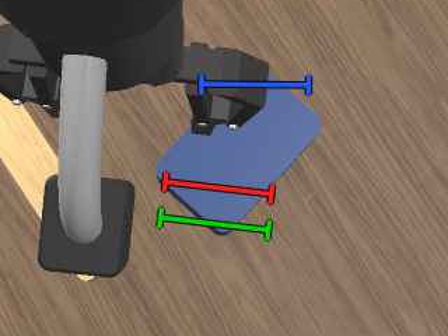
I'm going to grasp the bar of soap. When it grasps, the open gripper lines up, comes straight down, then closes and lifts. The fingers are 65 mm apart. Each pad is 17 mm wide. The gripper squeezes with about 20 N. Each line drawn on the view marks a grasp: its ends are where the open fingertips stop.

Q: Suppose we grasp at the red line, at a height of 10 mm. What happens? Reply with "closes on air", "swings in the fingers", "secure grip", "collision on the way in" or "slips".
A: collision on the way in
